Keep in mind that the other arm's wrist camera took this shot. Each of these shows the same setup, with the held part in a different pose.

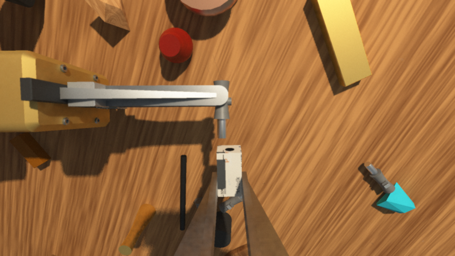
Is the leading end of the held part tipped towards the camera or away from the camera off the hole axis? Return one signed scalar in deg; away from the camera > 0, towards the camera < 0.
-12.2
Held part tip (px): [221, 138]
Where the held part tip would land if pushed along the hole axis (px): [222, 151]
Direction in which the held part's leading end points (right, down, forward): [0.01, 1.00, 0.05]

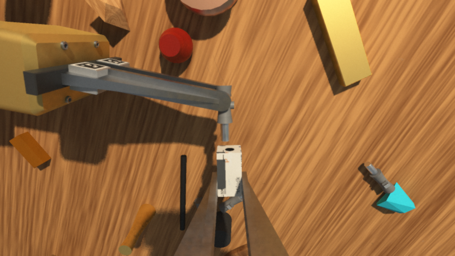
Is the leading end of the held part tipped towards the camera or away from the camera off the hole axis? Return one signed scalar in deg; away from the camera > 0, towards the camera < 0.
-3.6
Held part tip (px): [225, 140]
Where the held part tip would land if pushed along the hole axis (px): [225, 148]
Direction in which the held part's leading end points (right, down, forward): [0.03, 0.98, 0.20]

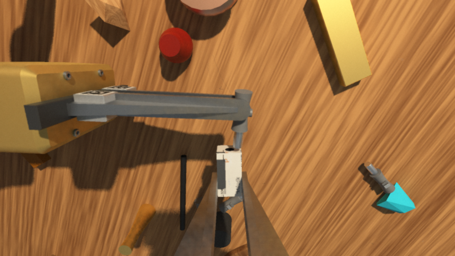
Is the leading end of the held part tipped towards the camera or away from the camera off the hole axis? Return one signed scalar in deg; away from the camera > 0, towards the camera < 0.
9.3
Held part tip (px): [237, 146]
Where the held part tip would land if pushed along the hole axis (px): [237, 152]
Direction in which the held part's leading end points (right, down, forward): [-0.08, 0.91, 0.41]

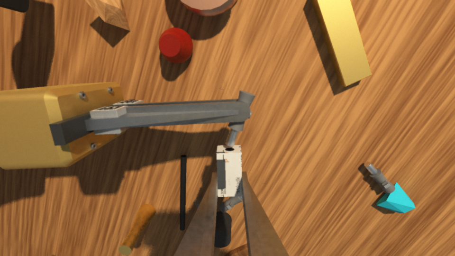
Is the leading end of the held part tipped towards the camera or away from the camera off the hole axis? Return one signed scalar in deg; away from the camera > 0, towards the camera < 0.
2.1
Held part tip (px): [229, 144]
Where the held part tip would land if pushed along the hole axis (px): [229, 149]
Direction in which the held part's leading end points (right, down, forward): [-0.31, 0.91, 0.28]

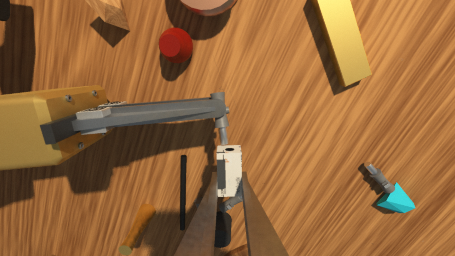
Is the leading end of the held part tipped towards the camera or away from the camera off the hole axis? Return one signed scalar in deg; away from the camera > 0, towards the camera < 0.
-11.0
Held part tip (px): [224, 144]
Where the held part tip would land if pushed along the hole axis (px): [224, 145]
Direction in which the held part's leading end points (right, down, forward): [0.14, 0.99, 0.07]

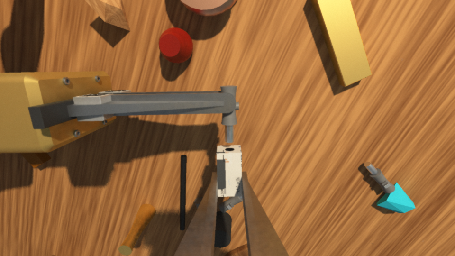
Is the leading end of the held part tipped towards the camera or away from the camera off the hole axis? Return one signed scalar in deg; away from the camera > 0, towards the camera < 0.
0.0
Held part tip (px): [229, 141]
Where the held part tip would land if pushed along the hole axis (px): [229, 149]
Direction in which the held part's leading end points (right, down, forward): [0.02, 0.97, 0.26]

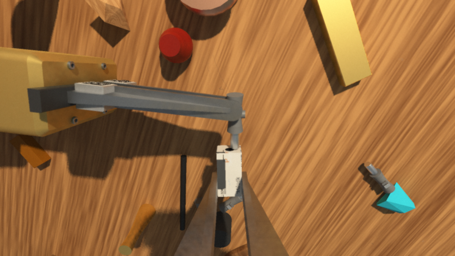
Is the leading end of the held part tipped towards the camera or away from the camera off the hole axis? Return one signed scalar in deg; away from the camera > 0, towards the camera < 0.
10.1
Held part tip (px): [234, 147]
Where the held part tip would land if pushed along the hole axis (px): [235, 149]
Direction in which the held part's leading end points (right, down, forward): [0.01, 0.91, 0.43]

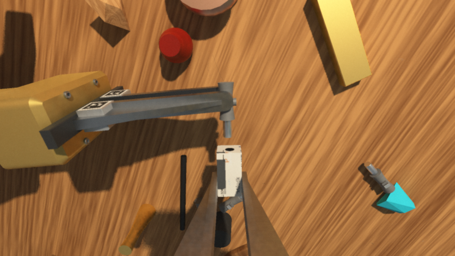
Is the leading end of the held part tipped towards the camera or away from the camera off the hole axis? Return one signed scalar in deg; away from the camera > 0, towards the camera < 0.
0.8
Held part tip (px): [227, 136]
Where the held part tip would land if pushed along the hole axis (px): [228, 147]
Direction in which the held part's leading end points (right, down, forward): [0.04, 0.96, 0.27]
